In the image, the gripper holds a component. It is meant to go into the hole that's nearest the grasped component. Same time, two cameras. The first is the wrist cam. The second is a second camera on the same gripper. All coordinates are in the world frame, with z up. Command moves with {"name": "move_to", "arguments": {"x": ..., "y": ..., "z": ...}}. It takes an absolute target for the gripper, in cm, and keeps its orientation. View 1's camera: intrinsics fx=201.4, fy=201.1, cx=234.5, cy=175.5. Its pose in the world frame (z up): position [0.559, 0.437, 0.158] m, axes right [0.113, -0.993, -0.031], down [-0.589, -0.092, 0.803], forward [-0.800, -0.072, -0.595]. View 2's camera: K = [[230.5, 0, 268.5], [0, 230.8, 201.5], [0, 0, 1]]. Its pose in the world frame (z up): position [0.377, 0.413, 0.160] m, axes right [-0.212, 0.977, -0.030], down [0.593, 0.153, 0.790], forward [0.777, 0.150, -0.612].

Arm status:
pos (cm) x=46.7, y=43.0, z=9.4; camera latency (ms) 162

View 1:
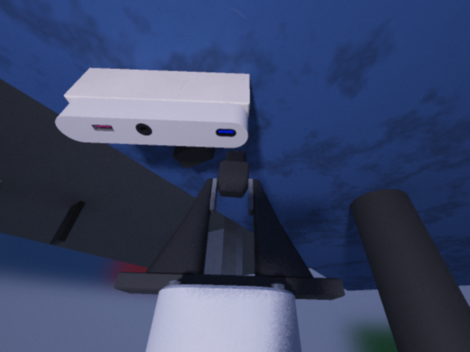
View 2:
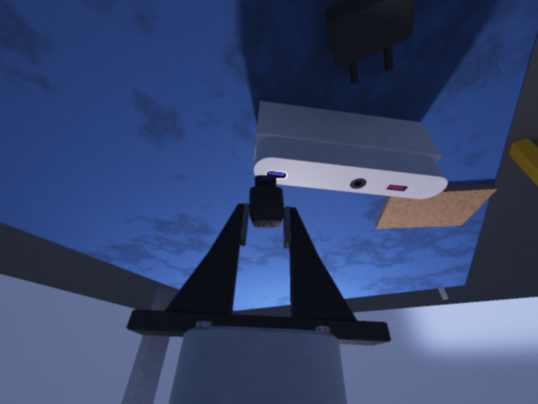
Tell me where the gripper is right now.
x=46.7, y=43.0, z=9.4
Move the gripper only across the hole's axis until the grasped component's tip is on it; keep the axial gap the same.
{"name": "move_to", "arguments": {"x": 47.4, "y": 43.8, "z": 9.4}}
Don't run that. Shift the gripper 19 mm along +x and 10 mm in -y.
{"name": "move_to", "arguments": {"x": 48.6, "y": 42.0, "z": 9.4}}
